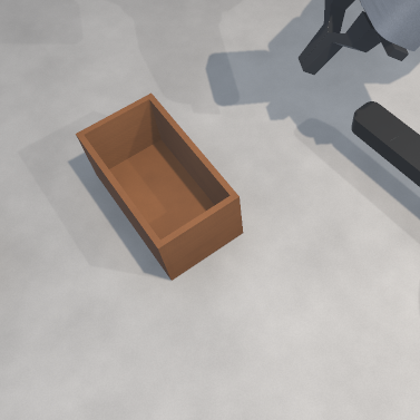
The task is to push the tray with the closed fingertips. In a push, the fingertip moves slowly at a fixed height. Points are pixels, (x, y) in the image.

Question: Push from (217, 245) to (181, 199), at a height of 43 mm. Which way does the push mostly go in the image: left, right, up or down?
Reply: up

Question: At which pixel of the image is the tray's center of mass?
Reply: (162, 188)

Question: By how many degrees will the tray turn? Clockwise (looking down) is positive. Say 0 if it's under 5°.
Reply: 0
